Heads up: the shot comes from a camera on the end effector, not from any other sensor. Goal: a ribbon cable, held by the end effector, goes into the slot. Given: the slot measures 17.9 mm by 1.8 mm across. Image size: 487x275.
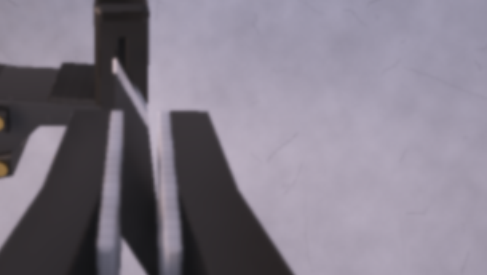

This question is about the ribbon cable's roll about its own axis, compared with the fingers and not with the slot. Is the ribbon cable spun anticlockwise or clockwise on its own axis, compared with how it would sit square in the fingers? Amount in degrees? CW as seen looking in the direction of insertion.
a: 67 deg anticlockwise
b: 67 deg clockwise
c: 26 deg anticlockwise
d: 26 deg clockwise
c

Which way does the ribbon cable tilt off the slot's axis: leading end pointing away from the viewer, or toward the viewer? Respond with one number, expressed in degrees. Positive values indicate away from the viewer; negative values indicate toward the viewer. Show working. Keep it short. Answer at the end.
If it were straight, the ribbon cable would be seen about 31° from end-on
It's seen about 31° from end-on
Its rear end leans 31 - 31 = 0°
Answer: 0

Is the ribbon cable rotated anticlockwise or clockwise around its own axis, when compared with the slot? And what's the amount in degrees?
anticlockwise, 26 deg

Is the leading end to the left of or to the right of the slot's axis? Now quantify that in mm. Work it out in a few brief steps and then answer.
Leading end at [130, 78], slot at [122, 72]
Gap along the axis ≈ 2.4 mm
Pushed straight in, it lands at [129, 72]
Its miss has a component of 7.3 px to the right
Scale that way ≈ 4.25 px/mm
Offset = 7.3 / 4.25 = 1.7 mm
Answer: right, 1.7 mm
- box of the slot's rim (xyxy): [118, 38, 126, 104]
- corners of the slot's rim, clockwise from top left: [118, 38], [126, 38], [126, 104], [118, 104]
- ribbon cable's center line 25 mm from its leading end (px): [135, 144]
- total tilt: 0 deg
